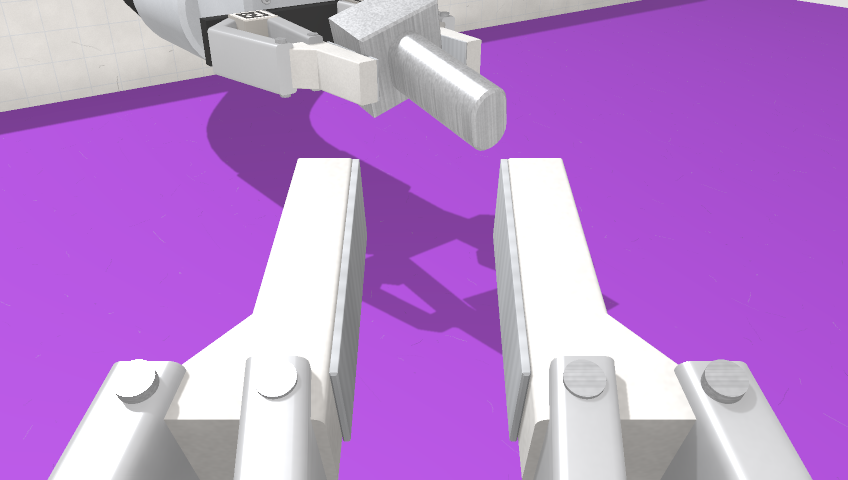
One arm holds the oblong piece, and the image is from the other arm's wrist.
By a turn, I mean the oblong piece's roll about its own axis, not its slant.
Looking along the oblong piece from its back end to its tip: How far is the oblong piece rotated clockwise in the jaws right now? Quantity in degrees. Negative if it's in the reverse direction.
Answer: 18
